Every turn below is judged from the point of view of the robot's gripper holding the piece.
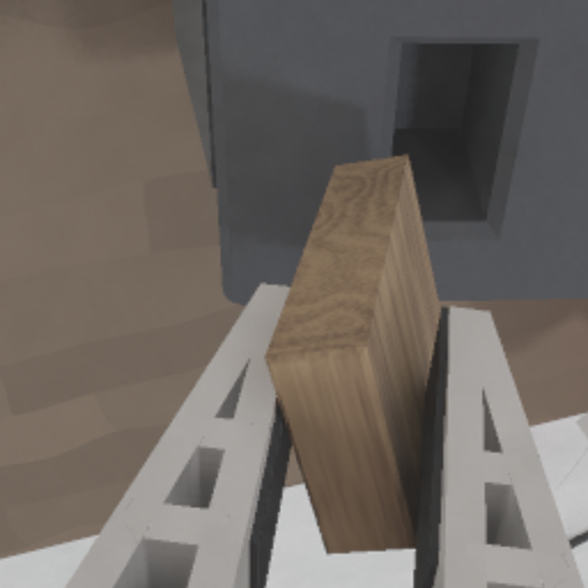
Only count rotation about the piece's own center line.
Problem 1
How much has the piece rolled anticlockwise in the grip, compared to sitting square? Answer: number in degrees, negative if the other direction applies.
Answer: 18
